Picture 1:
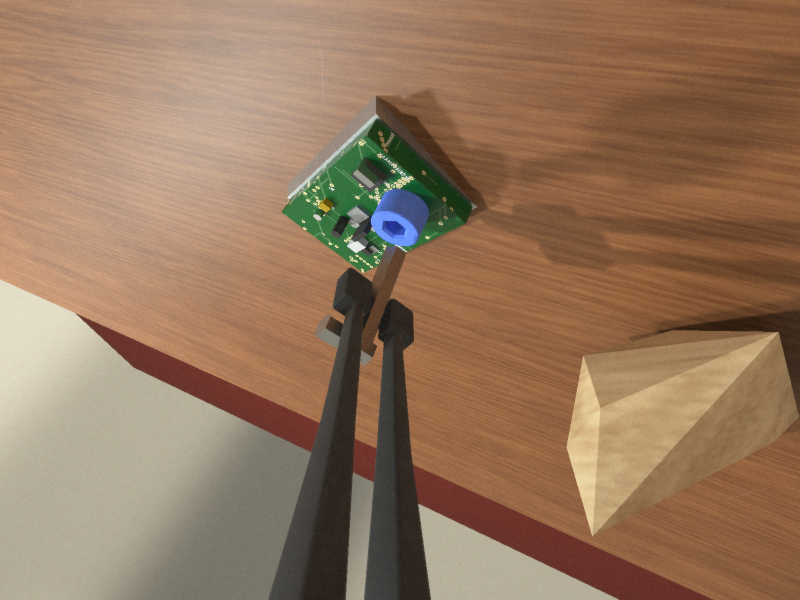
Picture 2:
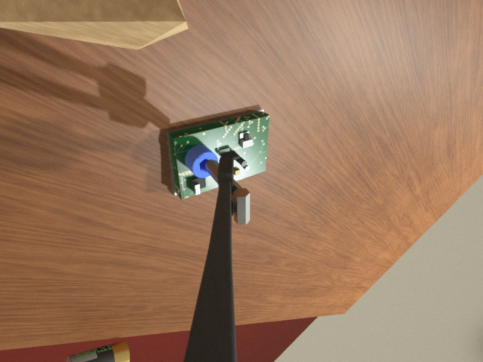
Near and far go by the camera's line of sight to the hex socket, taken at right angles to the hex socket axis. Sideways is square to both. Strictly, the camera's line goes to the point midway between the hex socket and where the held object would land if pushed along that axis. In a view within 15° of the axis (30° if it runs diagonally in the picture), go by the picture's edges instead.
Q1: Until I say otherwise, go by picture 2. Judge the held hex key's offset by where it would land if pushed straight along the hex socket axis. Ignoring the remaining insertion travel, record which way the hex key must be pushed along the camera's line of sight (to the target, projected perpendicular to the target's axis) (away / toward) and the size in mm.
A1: Away, 3 mm

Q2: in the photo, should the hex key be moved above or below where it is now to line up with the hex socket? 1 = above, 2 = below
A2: 2

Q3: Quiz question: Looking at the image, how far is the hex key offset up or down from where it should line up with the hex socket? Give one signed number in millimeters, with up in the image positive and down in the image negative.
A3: +2 mm

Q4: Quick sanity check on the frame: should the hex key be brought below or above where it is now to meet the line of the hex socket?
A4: Below

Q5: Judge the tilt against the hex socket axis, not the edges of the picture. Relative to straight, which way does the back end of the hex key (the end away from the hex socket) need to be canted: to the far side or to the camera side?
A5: Far side

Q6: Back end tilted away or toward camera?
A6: toward

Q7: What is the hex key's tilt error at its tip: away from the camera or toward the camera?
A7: The tip is off by 3.7° away from the camera.
